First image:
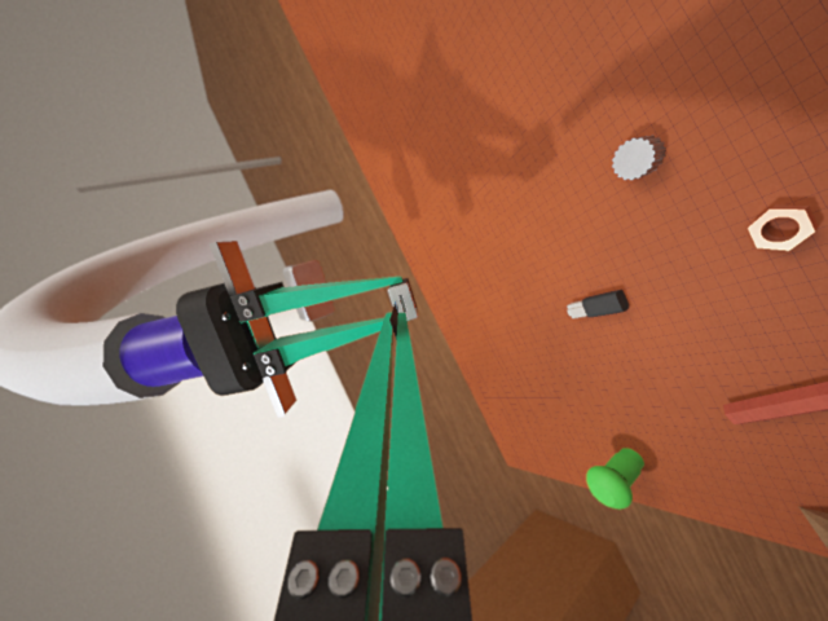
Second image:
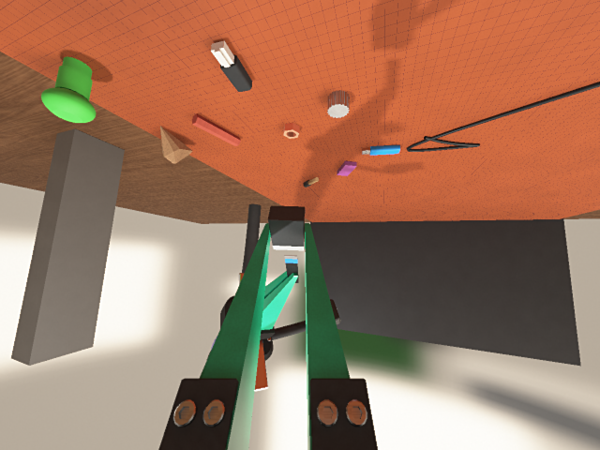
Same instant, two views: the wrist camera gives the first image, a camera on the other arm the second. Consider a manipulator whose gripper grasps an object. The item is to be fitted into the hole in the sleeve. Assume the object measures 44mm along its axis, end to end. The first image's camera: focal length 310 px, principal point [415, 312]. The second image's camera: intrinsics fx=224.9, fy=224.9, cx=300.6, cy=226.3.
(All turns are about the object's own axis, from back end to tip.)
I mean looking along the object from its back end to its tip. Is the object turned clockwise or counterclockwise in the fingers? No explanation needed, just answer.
Counterclockwise
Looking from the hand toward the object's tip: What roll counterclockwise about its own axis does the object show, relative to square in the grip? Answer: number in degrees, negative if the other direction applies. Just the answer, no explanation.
16
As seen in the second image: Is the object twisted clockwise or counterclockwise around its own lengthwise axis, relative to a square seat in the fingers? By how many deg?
Clockwise, 16 degrees
